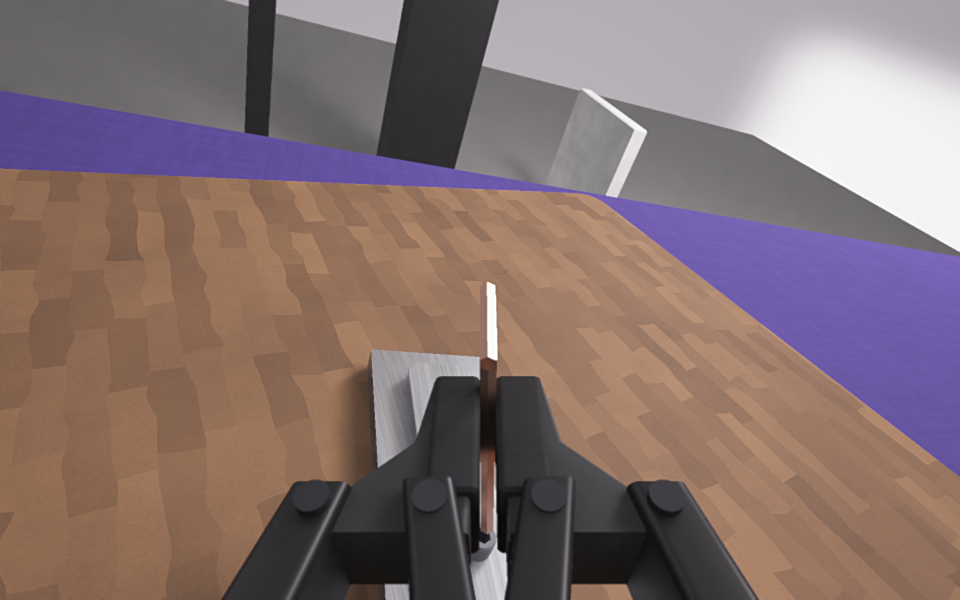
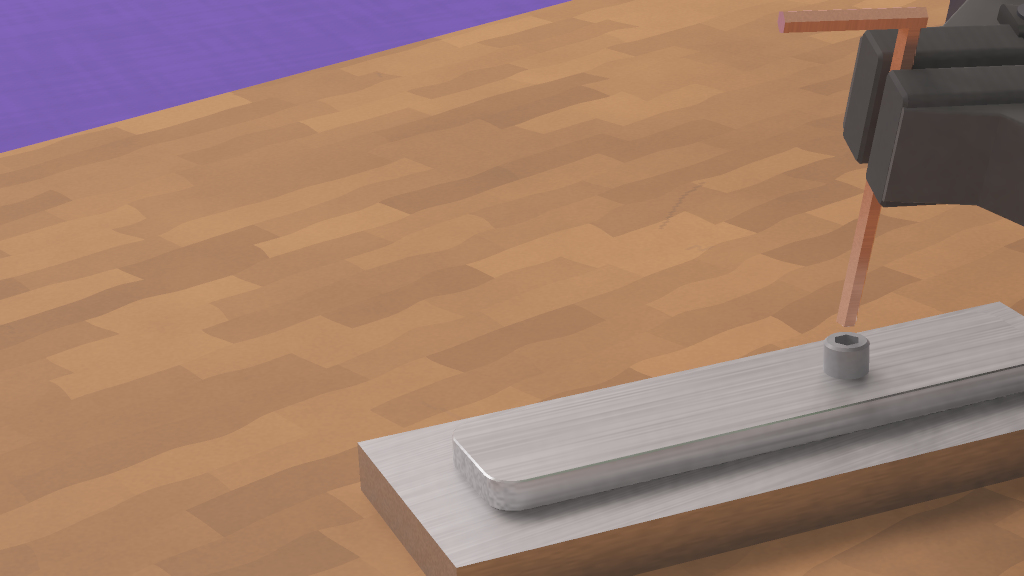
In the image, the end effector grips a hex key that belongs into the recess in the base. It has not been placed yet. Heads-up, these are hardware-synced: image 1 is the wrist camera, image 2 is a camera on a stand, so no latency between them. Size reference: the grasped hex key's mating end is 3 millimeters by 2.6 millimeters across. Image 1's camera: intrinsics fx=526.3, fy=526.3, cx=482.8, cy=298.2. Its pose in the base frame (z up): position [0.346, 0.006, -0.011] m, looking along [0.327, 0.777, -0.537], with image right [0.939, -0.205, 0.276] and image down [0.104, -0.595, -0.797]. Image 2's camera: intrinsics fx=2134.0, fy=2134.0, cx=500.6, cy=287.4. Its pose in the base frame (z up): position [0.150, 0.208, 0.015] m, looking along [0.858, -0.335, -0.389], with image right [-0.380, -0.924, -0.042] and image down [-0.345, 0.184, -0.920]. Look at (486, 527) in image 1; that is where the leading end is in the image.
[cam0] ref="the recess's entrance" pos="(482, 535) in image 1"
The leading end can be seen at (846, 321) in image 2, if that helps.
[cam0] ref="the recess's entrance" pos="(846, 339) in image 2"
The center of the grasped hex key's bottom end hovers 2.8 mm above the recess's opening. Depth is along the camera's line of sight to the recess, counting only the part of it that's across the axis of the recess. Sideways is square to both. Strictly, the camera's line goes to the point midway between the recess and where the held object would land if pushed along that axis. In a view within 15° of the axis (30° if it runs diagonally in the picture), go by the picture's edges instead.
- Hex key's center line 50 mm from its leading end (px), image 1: (488, 354)
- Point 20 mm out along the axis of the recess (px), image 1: (511, 477)
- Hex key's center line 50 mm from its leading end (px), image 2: (913, 15)
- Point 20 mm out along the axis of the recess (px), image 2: (849, 207)
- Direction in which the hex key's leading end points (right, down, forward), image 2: [-0.07, 0.79, 0.61]
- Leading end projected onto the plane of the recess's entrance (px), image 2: (845, 339)
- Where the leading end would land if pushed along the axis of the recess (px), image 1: (483, 535)
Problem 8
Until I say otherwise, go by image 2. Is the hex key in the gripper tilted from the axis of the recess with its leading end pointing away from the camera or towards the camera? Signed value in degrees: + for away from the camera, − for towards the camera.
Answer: 14.0
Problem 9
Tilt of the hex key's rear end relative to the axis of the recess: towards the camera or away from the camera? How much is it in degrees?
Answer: Towards, 14.0°
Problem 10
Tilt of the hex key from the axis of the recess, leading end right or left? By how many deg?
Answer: Left, 8.6°
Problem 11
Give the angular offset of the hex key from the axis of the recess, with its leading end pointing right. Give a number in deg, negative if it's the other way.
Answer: -8.6
